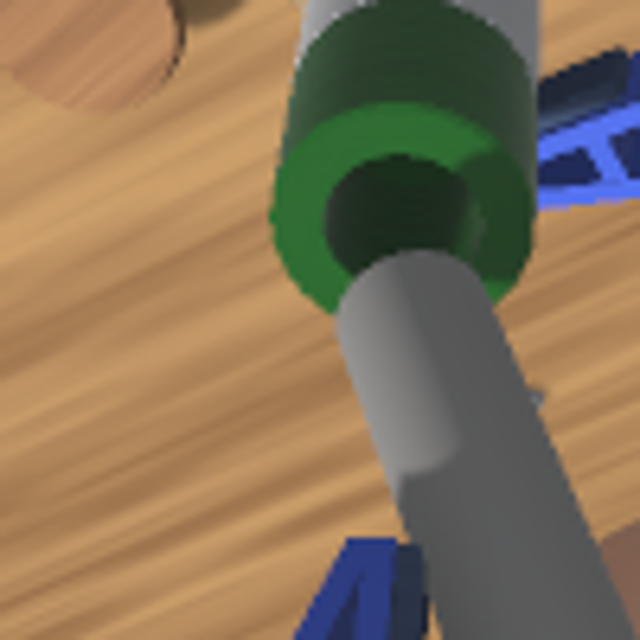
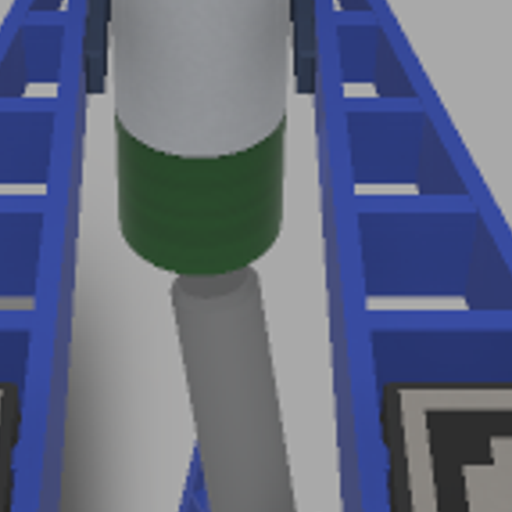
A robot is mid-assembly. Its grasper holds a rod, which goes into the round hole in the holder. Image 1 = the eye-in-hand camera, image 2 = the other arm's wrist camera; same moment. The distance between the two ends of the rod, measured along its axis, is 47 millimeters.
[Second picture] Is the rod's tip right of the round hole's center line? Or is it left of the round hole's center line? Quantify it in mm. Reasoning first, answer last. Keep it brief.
Tip at [213, 277], round hole at [200, 217]
Gap along the axis ≈ 8.5 mm
Pushed straight in, it lands at [213, 218]
Its miss has a component of 13.2 px right
Scale that way ≈ 9.52 px/mm
Offset = 13.2 / 9.52 = 1.4 mm
Answer: right, 1.4 mm

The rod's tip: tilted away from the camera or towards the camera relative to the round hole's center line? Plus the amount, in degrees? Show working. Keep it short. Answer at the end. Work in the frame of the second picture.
Tip at [213, 277]
30 mm back along its center line: [251, 499]
If it were straight, that would be at [212, 458]
The difference has a component of 45.9 px towards the camera
At about 7.4 px/mm, that's 45.9 / 7.4 = 6.2 mm
Its tail end leans asin(6.2 / 30) = 12° that way, so its tip points away from the camera
Answer: away, 12°

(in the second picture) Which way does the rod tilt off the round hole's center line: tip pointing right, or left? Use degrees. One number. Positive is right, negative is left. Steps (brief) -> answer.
Tip at [213, 277]
30 mm back along its center line: [251, 499]
If it were straight, that would be at [212, 458]
The difference has a component of 38.8 px right
At about 8.6 px/mm, that's 38.8 / 8.6 = 4.5 mm
Its tail end leans asin(4.5 / 30) = 9° that way, so its tip points left
Answer: -9
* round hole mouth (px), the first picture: [402, 225]
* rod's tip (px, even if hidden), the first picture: [409, 309]
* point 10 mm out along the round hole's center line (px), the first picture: [394, 305]
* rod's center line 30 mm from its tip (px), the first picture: [524, 603]
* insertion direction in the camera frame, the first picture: [0.00, -0.59, 0.81]
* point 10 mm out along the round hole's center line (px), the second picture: [200, 285]
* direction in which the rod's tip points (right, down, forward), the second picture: [-0.15, -0.93, -0.34]
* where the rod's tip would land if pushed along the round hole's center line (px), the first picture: [415, 241]
